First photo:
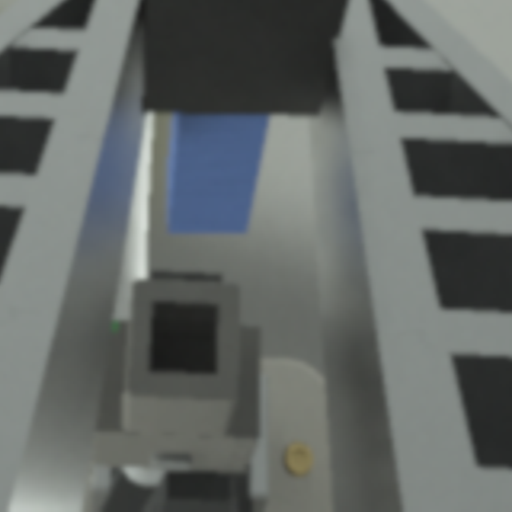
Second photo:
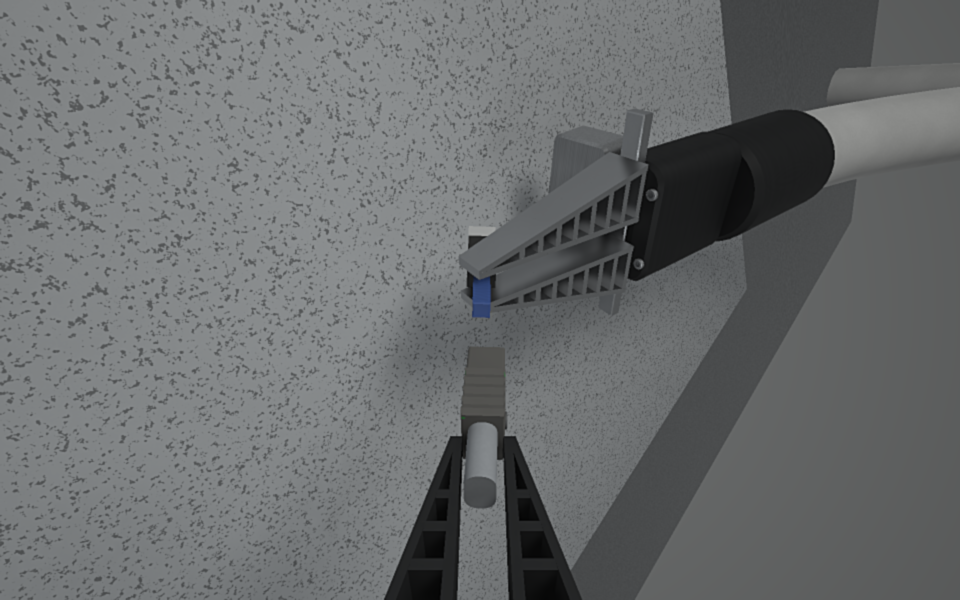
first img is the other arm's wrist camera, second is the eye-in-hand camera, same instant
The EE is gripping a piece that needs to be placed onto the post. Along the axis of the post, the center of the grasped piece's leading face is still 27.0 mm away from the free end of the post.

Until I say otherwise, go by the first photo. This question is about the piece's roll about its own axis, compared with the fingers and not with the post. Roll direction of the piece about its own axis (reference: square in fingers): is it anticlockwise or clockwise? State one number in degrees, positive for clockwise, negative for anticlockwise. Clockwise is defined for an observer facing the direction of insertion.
0

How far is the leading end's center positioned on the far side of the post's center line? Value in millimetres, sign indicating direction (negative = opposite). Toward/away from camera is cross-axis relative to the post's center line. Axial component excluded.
-1.7

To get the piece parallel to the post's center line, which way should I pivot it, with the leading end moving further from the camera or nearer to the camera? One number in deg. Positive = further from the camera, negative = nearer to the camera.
2

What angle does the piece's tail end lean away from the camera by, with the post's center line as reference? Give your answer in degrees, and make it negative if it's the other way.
2

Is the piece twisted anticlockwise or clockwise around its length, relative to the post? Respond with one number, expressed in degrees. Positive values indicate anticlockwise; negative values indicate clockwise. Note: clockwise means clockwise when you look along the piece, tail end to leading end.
2
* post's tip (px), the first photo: (206, 197)
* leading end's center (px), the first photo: (184, 337)
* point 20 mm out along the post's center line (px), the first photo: (193, 291)
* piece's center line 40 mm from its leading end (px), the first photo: (168, 443)
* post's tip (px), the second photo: (481, 310)
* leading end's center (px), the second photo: (486, 360)
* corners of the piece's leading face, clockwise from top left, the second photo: (468, 345), (505, 346), (504, 374), (468, 373)
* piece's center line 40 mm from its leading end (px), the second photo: (480, 476)
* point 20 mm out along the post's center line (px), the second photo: (481, 347)
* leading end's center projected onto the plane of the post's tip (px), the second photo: (486, 309)
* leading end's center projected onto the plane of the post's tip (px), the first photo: (200, 217)
